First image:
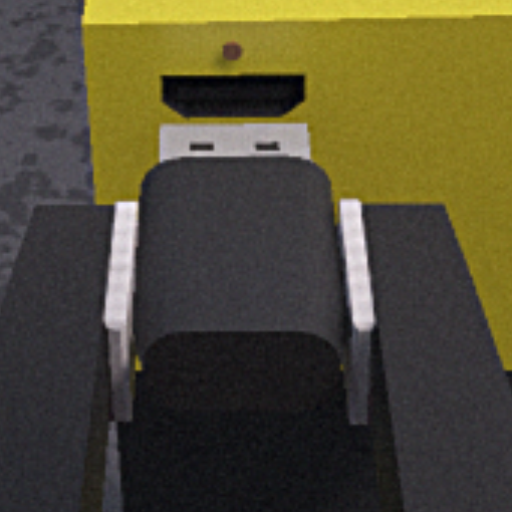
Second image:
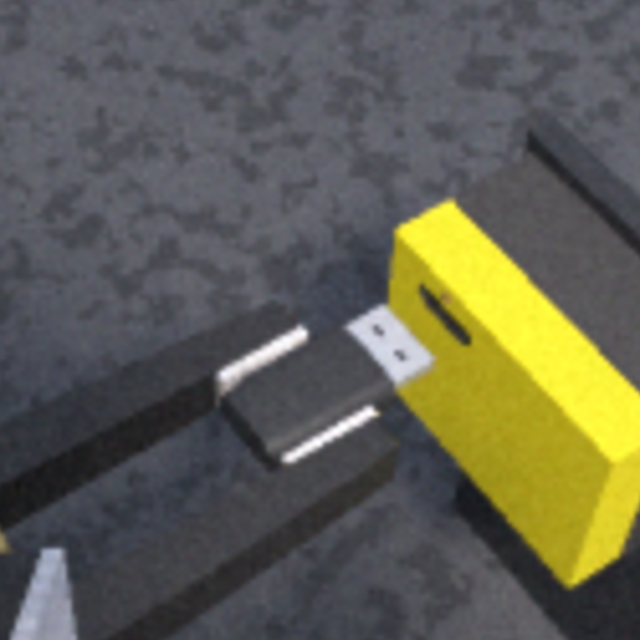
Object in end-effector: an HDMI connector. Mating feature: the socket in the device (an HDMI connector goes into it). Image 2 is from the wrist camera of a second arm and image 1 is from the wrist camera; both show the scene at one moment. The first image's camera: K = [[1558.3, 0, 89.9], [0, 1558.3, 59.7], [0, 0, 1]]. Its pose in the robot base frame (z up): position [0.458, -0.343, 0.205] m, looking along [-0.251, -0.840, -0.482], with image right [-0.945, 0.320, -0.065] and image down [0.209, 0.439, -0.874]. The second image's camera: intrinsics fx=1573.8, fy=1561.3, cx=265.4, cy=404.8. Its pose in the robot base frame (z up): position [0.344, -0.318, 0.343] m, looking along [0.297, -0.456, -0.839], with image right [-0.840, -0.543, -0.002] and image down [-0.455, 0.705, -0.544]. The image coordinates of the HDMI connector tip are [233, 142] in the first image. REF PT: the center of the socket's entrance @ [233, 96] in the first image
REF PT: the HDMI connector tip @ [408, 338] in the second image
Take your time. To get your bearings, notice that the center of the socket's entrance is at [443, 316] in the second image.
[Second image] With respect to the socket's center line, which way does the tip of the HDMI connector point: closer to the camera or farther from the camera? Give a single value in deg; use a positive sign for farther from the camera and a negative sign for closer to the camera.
0.2
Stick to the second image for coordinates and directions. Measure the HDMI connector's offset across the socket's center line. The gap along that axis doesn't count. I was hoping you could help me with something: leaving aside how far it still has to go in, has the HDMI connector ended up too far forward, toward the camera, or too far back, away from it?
back
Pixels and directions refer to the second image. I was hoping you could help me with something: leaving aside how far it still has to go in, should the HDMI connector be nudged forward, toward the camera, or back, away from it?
forward
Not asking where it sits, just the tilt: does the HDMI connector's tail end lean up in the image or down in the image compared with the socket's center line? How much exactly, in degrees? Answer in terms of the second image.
0.7 degrees down
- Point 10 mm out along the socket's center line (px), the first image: [233, 149]
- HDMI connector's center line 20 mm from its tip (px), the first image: [237, 267]
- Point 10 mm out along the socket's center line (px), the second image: [396, 342]
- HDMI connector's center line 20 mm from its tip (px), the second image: [313, 394]
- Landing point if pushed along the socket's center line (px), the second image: [443, 319]
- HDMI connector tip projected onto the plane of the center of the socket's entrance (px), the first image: [233, 103]
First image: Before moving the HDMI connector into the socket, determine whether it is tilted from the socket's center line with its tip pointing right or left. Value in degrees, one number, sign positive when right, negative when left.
-0.7
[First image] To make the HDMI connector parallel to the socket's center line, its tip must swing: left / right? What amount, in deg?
0.7 degrees right
